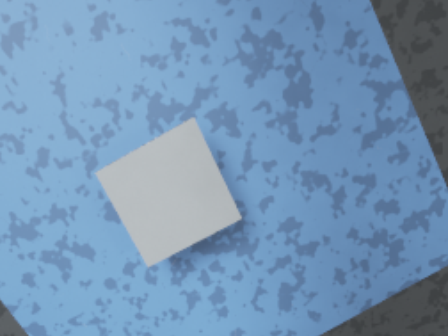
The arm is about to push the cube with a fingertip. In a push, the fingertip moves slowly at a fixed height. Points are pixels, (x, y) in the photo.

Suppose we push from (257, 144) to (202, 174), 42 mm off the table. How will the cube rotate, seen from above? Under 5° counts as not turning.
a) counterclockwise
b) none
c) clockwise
b
